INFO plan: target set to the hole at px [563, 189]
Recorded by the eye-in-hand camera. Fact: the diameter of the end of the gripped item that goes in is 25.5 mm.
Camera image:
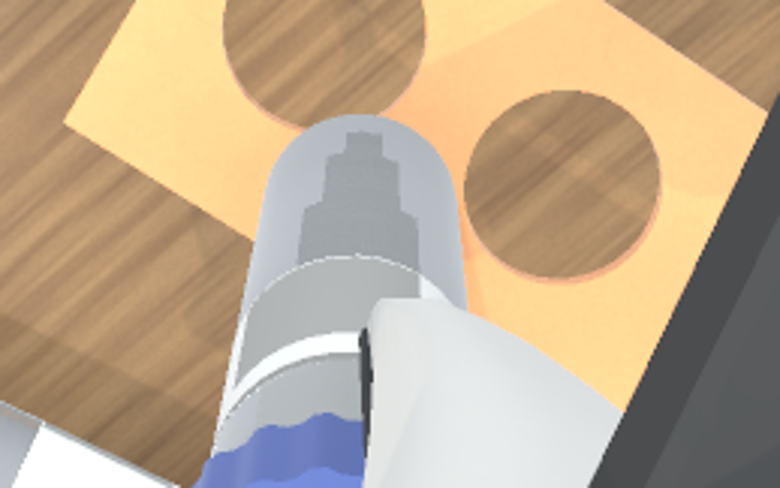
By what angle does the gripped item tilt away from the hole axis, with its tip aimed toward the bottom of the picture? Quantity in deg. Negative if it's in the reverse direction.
-3

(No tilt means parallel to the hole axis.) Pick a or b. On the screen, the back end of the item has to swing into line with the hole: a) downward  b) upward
b

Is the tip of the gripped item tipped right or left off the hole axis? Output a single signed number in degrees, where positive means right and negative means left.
1

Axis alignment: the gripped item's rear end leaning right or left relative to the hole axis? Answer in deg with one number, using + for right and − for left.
-1

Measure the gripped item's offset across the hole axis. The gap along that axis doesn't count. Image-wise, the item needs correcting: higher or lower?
Higher

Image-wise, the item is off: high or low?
Low

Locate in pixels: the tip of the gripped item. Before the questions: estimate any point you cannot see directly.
(360, 207)

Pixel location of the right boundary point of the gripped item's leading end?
(447, 207)

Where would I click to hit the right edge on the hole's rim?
(662, 189)

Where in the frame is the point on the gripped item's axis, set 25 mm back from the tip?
(357, 267)

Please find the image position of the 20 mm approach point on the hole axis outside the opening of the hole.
(579, 228)

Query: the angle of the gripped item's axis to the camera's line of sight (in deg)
17

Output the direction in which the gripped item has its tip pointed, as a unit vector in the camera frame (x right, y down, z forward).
[0.01, -0.42, 0.91]

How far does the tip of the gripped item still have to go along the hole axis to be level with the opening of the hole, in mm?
Unclear when looking along the axis: about 0 to 11 mm. A side view would help.

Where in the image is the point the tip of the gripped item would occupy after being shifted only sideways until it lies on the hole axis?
(563, 190)

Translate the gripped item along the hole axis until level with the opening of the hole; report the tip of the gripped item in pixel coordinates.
(360, 206)
